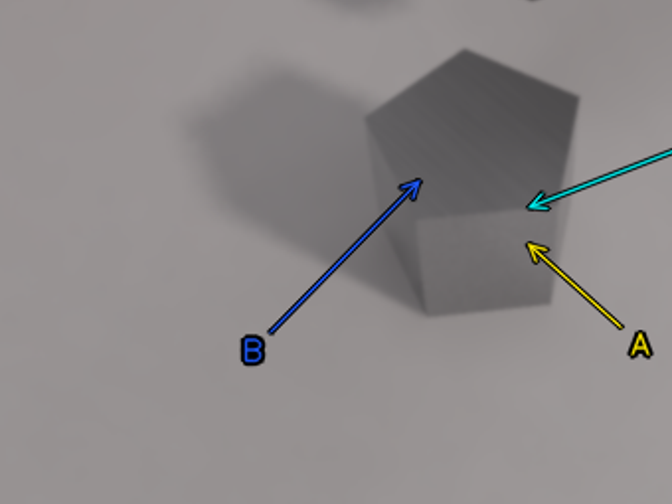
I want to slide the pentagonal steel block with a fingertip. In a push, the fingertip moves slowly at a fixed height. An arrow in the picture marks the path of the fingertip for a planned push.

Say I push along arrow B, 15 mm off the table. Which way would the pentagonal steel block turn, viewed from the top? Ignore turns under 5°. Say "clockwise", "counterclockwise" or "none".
clockwise
